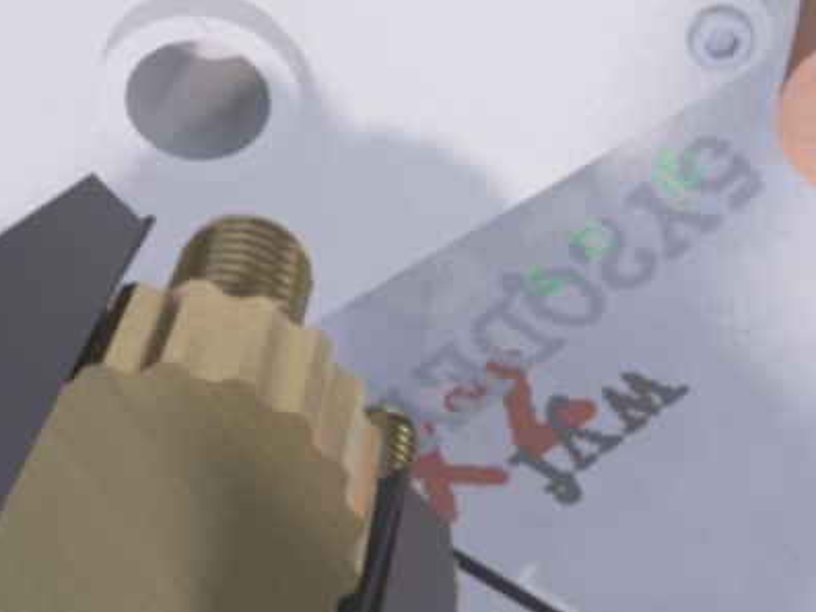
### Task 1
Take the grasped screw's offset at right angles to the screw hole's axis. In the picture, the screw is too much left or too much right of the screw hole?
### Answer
Too much right
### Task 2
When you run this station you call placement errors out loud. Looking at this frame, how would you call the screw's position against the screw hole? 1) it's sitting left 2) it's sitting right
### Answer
2
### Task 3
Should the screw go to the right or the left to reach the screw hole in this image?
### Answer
The left
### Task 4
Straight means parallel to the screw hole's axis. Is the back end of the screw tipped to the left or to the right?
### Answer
left
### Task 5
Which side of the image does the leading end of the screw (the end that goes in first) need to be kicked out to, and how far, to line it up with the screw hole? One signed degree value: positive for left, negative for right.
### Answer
7°
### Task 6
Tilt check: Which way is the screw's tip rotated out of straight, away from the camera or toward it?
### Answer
The tip is rotated 7° away from the camera.
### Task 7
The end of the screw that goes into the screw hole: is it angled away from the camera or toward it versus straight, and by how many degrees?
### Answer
Away from the camera, 7°
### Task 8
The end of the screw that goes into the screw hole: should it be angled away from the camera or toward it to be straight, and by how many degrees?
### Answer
Toward the camera, 7°
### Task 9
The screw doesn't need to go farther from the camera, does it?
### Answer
No, it doesn't.
